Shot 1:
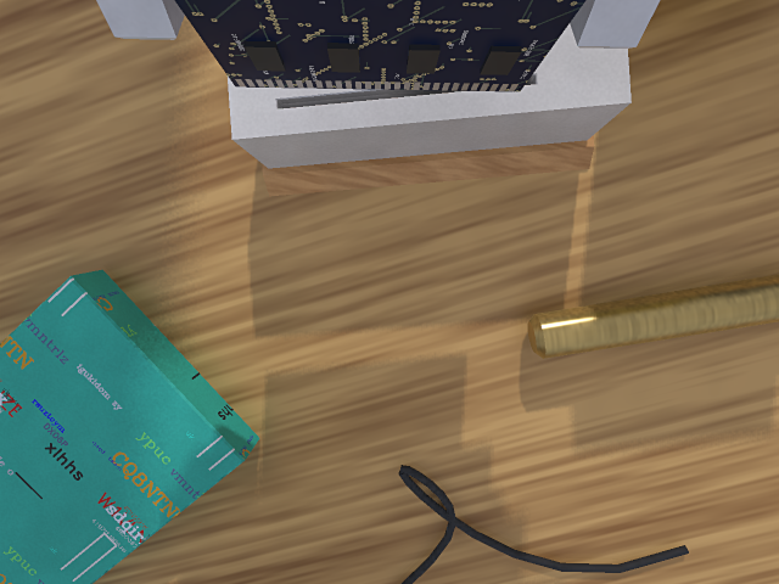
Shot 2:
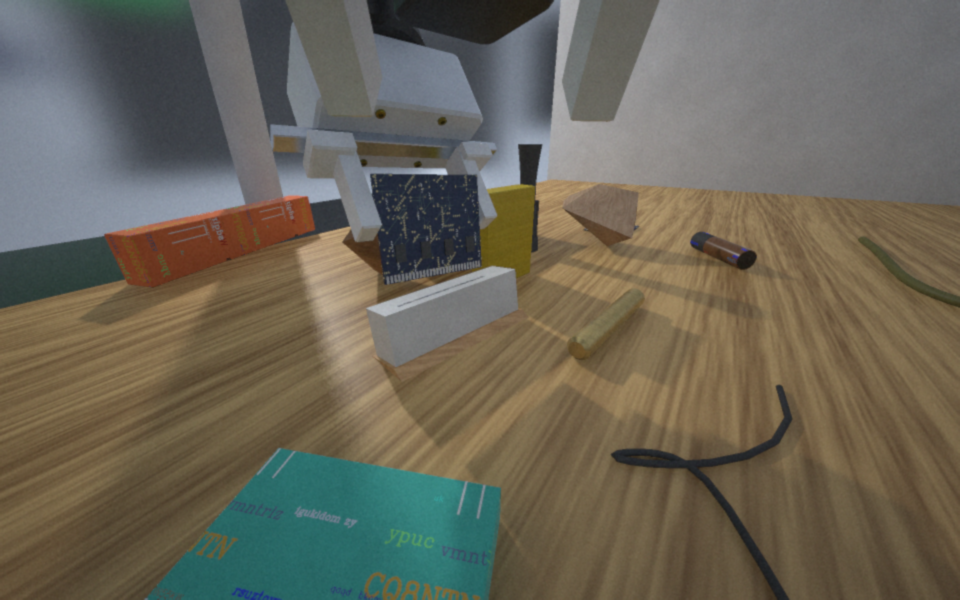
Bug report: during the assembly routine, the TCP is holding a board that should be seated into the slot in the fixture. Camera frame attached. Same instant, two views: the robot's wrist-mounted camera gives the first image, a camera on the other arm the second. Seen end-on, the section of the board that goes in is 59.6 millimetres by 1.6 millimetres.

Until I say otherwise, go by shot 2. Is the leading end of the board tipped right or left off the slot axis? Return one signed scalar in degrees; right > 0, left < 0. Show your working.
Leading end at (437, 275)
50 mm back along its center line: (428, 176)
If it were straight, that would be at (421, 176)
The difference has a component of 7.0 px right
At about 2.03 px/mm, that's 7.0 / 2.03 = 3.4 mm
Its rear end leans asin(3.4 / 50) = 4° that way, so its leading end points left
=> -4
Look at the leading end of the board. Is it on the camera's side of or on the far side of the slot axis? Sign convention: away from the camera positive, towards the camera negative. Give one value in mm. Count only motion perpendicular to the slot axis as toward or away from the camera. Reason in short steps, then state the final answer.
Shot 2: leading end at (437, 275), slot at (445, 289)
Shot 1: leading end at (378, 86), slot at (404, 91)
Let g be the gap along the axis, d the offset away from shot 2's camera, and s the offset to the right in shot 2
s ≈ -3.0 mm
In shot 2 it looks 8.4 mm out along the axis: 0.96 g + 0.28 d = 8.4
In shot 1 it looks 1.5 mm out along the axis: 0.38 g + 0.77 d - 0.51 s = 1.5
Solving: g = 10.2 mm, d = -5.1 mm
=> -5.1
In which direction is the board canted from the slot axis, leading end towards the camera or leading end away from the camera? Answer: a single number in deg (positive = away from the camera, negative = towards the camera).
-3
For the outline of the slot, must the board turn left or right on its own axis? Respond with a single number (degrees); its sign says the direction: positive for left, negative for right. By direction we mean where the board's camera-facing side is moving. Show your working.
Across its leading end, its midline runs from (386, 284) to (479, 267)
Matched to the slot, that would run from (388, 285) to (477, 266)
So it's rolled about 5° left
=> -5
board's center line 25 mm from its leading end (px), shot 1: (379, 17)
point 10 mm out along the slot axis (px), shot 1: (403, 72)
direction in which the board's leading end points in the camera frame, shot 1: [-0.03, -0.01, 1.00]
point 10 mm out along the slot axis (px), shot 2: (442, 272)
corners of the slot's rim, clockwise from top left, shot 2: (397, 305), (482, 276), (484, 276), (399, 306)
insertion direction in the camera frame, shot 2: [0.11, 0.94, 0.32]
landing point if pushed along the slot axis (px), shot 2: (440, 293)
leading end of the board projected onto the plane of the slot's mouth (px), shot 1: (382, 104)
